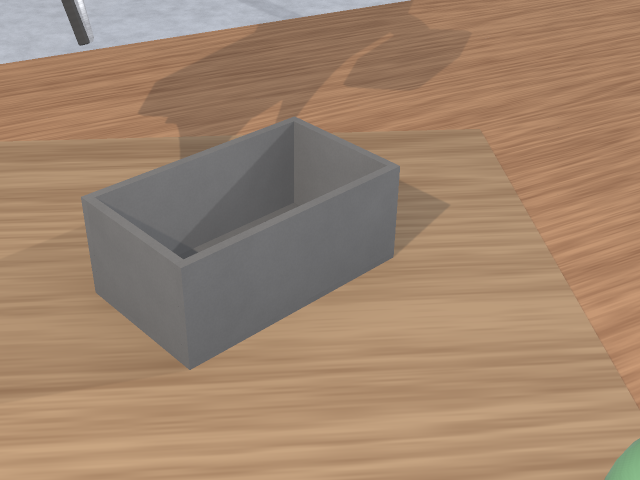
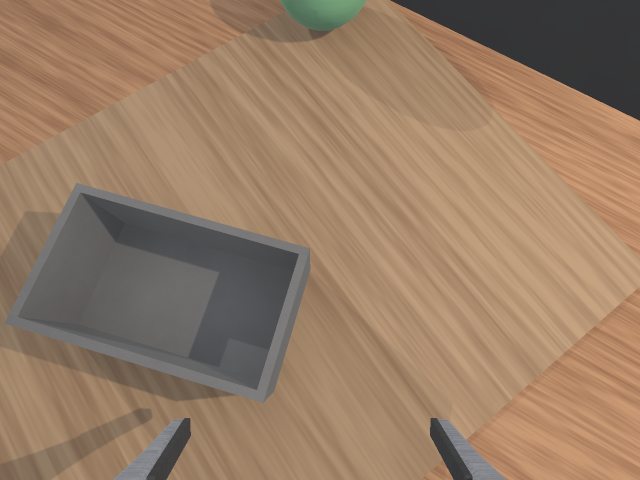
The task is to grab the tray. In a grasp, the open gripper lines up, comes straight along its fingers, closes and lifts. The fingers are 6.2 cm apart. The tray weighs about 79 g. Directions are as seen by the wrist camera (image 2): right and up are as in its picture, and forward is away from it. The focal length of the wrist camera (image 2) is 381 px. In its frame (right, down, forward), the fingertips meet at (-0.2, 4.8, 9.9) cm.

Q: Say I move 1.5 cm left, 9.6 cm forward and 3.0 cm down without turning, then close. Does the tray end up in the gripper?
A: No

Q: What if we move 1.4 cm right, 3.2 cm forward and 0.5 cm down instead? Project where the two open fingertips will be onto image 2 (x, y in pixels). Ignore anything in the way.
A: (262, 394) and (442, 394)

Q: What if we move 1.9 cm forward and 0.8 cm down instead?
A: (213, 423) and (413, 423)

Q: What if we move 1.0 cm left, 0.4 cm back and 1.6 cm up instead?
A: (144, 368) and (395, 369)

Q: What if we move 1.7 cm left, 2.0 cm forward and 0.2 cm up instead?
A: (158, 389) and (356, 389)

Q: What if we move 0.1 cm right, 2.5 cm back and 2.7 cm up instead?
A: (153, 349) and (472, 350)

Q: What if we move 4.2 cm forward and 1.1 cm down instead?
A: (229, 401) and (397, 401)

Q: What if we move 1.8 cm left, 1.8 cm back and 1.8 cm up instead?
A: (74, 385) and (368, 385)
